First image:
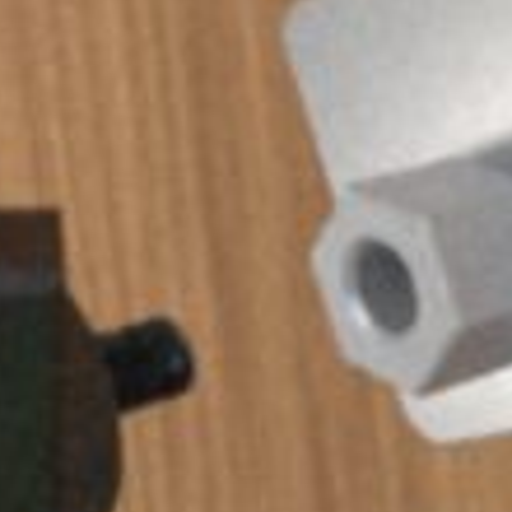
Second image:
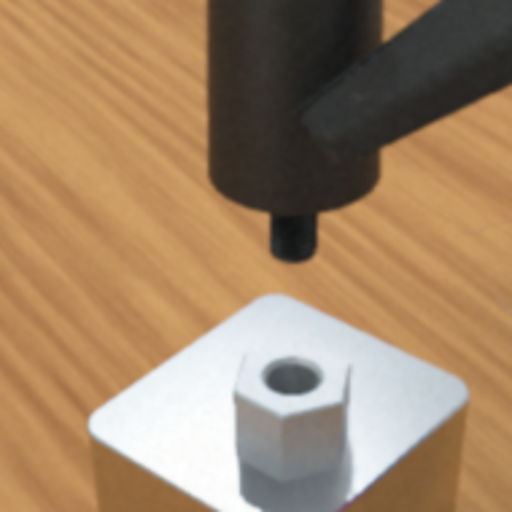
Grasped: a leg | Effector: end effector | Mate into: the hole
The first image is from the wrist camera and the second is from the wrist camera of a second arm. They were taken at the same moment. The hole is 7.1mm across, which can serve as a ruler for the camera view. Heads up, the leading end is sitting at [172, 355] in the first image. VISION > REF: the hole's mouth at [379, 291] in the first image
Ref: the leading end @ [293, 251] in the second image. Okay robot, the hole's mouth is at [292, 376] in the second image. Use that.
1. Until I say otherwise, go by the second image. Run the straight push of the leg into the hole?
Yes. It's lined up and straight, so push it straight in.
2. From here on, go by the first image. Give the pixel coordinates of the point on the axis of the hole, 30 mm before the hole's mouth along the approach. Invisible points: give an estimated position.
[46, 393]
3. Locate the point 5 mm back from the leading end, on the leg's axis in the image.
[114, 373]
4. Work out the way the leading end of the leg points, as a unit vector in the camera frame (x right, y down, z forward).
[0.85, -0.15, 0.50]
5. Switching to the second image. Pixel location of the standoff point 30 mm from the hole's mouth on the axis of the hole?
[294, 174]
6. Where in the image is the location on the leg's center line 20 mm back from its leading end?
[294, 100]
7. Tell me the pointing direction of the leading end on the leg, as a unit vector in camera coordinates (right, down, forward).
[0.01, 0.74, 0.67]
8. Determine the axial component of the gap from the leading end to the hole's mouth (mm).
19
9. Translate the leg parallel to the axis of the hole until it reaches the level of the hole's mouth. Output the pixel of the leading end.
[292, 376]
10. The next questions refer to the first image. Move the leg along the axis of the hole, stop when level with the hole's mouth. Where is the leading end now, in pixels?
[379, 291]
